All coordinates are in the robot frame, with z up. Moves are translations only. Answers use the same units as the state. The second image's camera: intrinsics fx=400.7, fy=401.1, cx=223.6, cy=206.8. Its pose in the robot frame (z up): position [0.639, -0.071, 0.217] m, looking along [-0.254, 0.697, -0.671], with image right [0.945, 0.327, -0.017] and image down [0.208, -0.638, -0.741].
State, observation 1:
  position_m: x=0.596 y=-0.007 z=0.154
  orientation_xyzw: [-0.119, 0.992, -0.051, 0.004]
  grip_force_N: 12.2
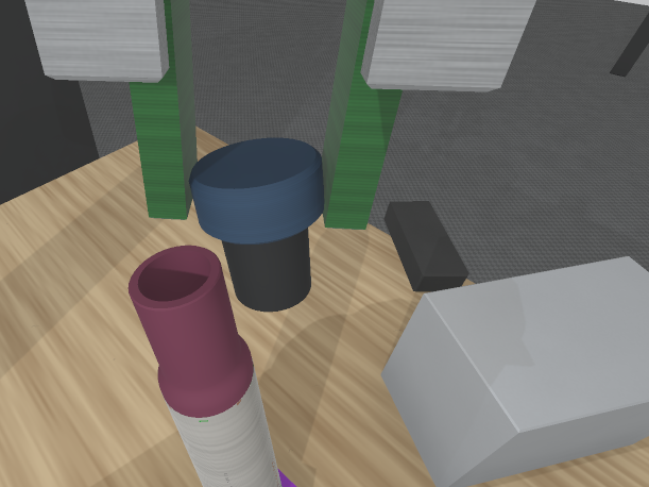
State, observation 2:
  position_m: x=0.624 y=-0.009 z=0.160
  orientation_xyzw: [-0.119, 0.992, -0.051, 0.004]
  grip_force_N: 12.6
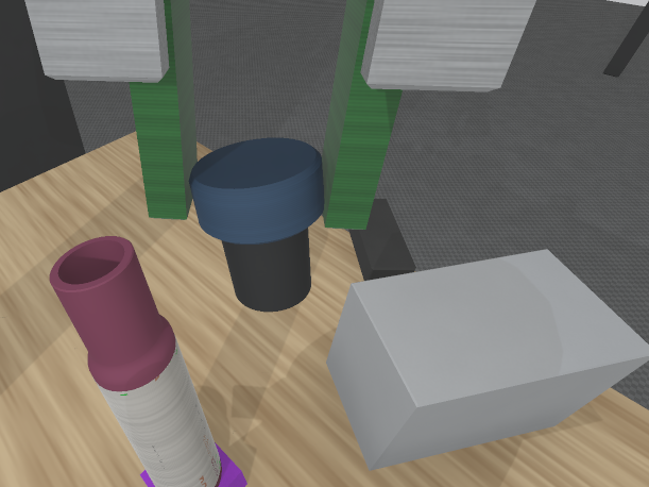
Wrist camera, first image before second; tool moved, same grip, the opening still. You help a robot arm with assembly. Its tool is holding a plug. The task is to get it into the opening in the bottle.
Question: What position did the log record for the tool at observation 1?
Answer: x=0.596 y=-0.007 z=0.154
